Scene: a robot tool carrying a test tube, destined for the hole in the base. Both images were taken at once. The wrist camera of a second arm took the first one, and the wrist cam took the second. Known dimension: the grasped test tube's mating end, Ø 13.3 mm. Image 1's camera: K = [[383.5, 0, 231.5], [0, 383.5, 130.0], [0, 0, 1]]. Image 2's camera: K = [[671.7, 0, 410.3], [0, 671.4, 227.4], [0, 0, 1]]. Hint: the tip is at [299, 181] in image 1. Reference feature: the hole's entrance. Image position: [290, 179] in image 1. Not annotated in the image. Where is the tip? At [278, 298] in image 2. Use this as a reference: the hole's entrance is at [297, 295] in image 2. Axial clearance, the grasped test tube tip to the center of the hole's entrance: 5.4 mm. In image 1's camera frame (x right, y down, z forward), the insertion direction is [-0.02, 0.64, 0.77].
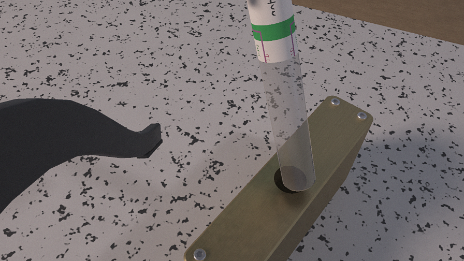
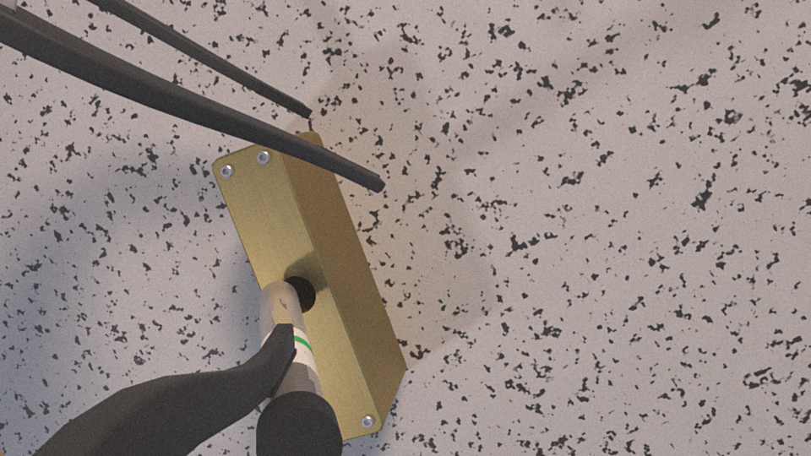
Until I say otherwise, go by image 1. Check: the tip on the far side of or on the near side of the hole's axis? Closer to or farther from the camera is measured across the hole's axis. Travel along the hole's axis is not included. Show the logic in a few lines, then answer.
Image 1: tip at [299, 181], hole at [290, 179]
Image 2: tip at [278, 298], hole at [297, 295]
Let g be the gap along the axis, d the offset away from image 1's camera, and s the offset to the right in image 1
s ≈ 3.7 mm
In image 1 it looks 0.3 mm out along the axis: 0.56 g + 0.83 d - 0.02 s = 0.3
In image 2 it looks -3.4 mm across the axis (down is positive): 1.0 d - 0.06 s = -3.4
Solving: g = 5.4 mm, d = -3.2 mm
Final answer: Near side

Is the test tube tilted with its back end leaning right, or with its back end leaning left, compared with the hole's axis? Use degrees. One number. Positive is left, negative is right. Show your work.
Tip at [299, 181]
50 mm back along its center line: [280, 69]
If it were straight, that would be at [325, 92]
The difference has a component of 50.9 px left
At about 3.15 px/mm, that's 50.9 / 3.15 = 16.2 mm
Its back end leans asin(16.2 / 50) = 19° that way, so its tip points right
Final answer: +19

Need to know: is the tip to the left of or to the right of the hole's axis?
Right

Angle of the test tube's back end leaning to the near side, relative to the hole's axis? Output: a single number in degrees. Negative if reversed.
-12

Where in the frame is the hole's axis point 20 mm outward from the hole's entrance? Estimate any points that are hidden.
[297, 150]

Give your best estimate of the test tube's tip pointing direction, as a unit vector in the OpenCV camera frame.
[0.22, 0.82, 0.53]

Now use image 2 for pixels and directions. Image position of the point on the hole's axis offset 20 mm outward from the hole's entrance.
[277, 313]

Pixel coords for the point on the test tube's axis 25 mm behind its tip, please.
[281, 318]

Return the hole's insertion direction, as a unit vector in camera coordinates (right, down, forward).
[0.16, -0.20, 0.97]

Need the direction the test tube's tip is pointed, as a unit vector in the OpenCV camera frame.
[-0.23, -0.15, 0.96]

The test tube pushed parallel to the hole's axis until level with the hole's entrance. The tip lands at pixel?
[283, 294]

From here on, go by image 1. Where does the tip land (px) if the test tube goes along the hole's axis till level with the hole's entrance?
[297, 188]

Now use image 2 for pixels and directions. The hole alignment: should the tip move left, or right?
Right

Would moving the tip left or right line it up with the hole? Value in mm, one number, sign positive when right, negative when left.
+4.9
